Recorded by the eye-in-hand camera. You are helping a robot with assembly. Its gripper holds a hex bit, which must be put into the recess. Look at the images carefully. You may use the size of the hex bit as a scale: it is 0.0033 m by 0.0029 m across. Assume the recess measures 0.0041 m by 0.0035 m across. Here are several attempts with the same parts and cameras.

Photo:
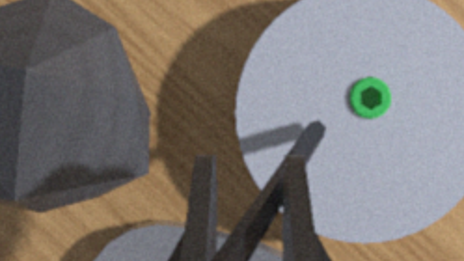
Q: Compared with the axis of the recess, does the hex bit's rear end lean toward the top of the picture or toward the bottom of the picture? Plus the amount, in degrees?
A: 11 deg down

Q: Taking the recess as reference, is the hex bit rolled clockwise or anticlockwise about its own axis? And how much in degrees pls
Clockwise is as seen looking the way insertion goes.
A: 16 deg clockwise

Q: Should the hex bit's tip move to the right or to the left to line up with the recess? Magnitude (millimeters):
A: 9.0 mm right

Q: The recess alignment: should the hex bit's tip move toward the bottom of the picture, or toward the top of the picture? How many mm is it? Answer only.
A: 5.1 mm up

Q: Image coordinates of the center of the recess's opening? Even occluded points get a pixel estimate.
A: x=371, y=98

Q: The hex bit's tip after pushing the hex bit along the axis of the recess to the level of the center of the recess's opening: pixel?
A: x=316, y=128

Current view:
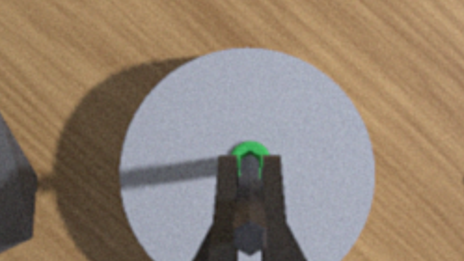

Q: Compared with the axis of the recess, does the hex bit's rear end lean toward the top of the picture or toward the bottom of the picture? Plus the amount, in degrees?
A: 0 deg

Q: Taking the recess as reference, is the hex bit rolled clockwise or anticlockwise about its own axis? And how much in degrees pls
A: 0 deg

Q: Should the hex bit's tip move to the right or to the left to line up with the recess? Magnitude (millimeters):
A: 0.1 mm right

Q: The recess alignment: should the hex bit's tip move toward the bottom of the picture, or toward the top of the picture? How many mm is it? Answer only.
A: 0.1 mm up

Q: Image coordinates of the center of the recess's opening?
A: x=250, y=161

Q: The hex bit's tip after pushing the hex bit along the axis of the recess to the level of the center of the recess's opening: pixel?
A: x=249, y=162

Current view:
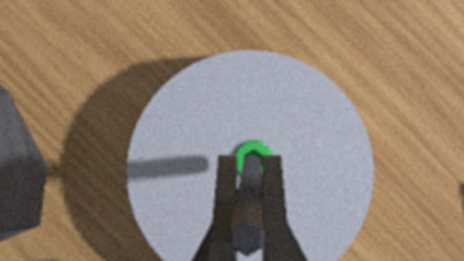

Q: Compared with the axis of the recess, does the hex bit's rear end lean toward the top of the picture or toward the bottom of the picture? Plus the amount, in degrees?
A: 0 deg

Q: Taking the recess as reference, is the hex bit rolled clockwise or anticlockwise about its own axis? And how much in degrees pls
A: 2 deg anticlockwise

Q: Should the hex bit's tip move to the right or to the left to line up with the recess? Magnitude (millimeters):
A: 0.3 mm right

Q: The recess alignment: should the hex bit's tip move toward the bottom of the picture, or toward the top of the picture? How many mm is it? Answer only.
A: 0.1 mm down

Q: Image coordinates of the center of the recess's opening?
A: x=253, y=160

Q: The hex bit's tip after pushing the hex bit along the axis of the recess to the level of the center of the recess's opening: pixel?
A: x=251, y=159
